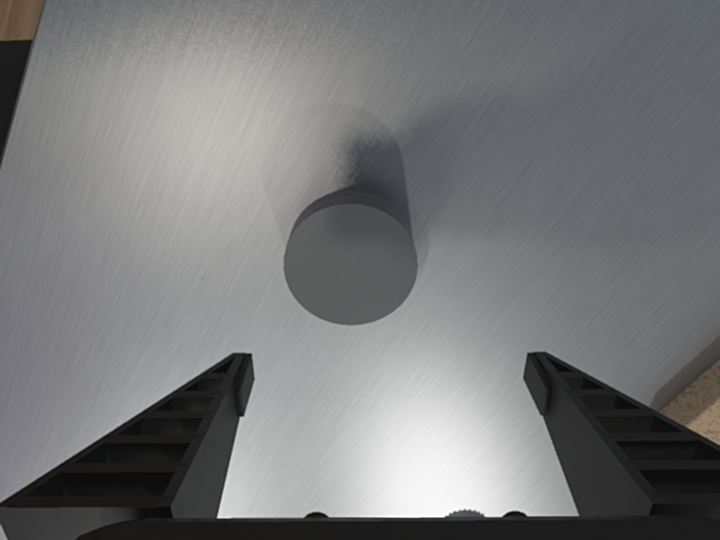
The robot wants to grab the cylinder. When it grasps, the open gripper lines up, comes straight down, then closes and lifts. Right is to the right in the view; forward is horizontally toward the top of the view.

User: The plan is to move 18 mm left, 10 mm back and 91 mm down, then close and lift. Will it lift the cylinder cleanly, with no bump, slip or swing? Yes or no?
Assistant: No

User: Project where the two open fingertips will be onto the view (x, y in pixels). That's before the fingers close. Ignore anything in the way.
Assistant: (253, 269) and (428, 268)

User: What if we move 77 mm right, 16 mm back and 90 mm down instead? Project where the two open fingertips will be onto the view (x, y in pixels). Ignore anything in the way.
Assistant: (450, 279) and (623, 279)

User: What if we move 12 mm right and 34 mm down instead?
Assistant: (304, 310) and (530, 309)
